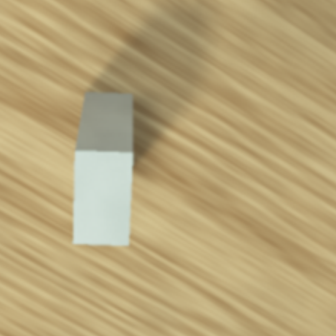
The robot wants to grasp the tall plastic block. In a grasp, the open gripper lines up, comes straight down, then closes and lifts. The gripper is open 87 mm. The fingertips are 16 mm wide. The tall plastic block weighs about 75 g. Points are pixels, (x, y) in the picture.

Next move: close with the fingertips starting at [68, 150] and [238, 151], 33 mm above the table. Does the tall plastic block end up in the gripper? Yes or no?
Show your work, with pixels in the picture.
Way in: clear.
The fingers overlap it by 33 mm from their tips.
Width at the pads: 26 mm
Once gripped, the pads press on it head-on.
Weight: about 75 g
Center of mass: [105, 162], 7 mm horizontally from the middle of where it's gripped
The pads can hold that.
Answer: Yes
